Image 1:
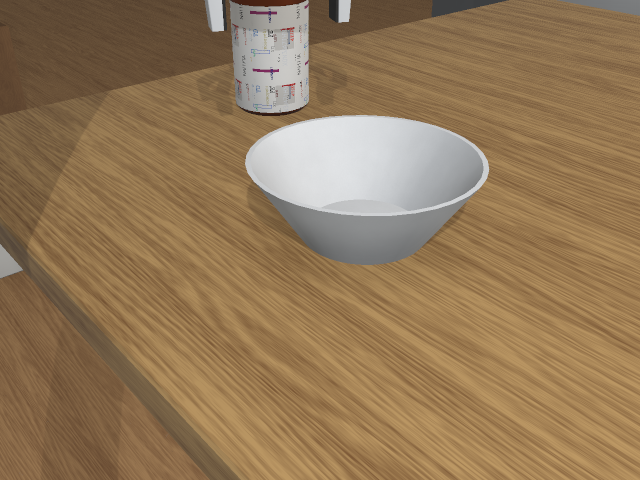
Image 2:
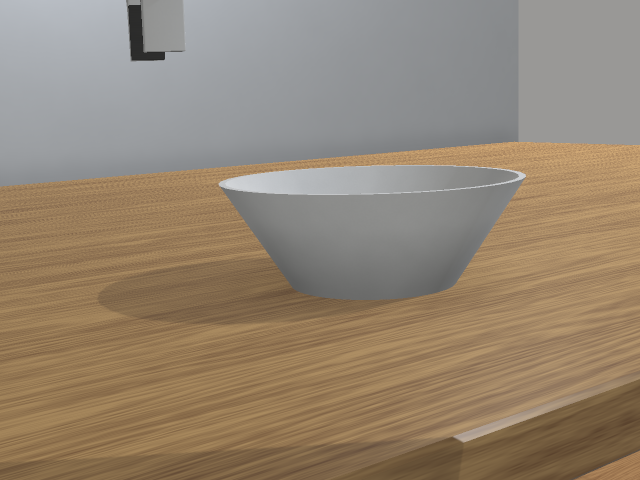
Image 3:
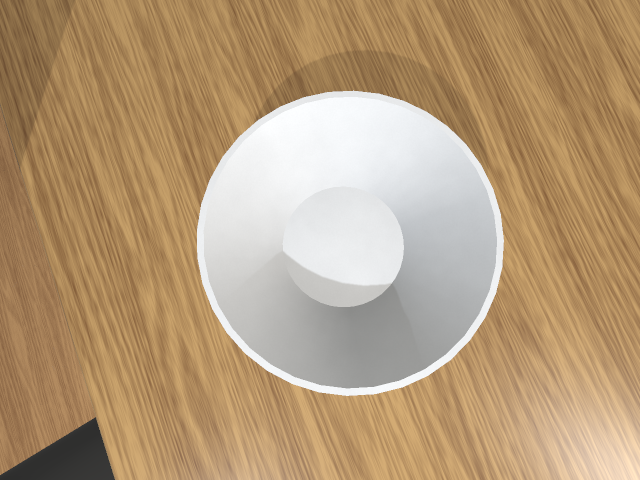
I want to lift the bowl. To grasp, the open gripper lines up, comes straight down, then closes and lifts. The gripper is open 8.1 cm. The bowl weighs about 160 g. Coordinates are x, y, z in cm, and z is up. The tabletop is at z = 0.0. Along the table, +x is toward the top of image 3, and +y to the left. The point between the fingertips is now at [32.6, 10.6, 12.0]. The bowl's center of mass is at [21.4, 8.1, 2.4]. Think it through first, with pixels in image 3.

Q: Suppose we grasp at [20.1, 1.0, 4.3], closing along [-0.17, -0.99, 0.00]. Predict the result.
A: Open fingertips: [403, 251] and [548, 275]
Their height above the table: 4.3 cm
Way in: clear.
The fingers overlap it by 1.3 cm from their tips.
Width at the pads: 1.1 cm
Once gripped, the pads press on it about 20° from head-on.
Weight: about 160 g
Center of mass: [345, 242], 7.4 cm horizontally from the middle of where it's gripped
That's more twist than the pads can resist.
Answer: It swings in the fingers, since they grip too far from its center of mass.
